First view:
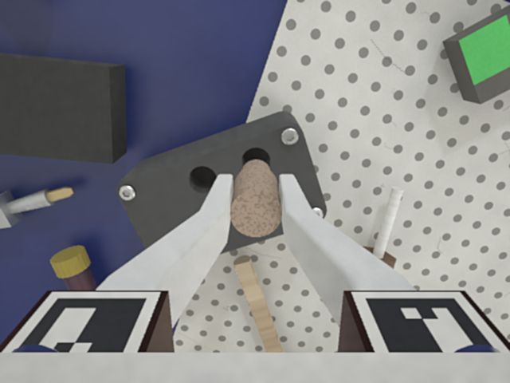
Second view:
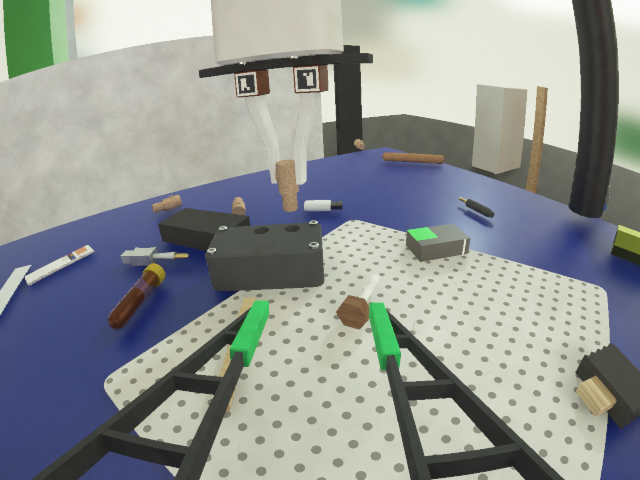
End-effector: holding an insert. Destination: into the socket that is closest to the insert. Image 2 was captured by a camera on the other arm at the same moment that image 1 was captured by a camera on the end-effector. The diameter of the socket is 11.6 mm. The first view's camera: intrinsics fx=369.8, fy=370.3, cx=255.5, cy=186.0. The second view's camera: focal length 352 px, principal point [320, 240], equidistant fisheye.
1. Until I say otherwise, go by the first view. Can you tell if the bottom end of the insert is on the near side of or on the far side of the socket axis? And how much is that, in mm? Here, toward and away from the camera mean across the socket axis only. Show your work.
The first view: leading end at [256, 173], socket at [256, 161]
The second view: leading end at [290, 209], socket at [292, 228]
Let g be the gap along the axis, d the offset away from the first view's camera, and s the offset to the right in the first view
s ≈ 0.0 mm
In the first view it looks 4.2 mm out along the axis: 0.28 g + 0.96 d = 4.2
In the second view it looks 13.9 mm out along the axis: 0.91 g - 0.39 d - 0.17 s = 13.9
Solving: g = 15.2 mm, d = -0.1 mm
Answer: 0.1 mm to the near side
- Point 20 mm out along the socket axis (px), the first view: [256, 178]
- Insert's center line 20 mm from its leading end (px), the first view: [256, 194]
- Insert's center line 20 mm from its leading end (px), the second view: [288, 182]
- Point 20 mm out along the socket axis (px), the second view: [289, 203]
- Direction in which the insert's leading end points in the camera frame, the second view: [0.05, 0.89, 0.46]
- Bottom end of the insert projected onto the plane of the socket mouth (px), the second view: [292, 228]
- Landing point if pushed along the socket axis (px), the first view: [255, 161]
